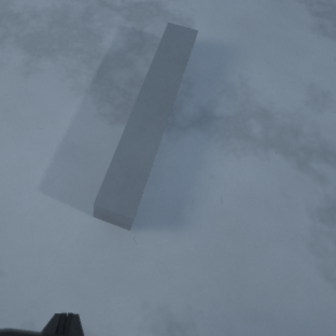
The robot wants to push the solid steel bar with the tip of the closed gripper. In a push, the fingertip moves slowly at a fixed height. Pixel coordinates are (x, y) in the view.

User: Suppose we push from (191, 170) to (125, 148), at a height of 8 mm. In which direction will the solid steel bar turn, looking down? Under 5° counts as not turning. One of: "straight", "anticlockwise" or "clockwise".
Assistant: clockwise
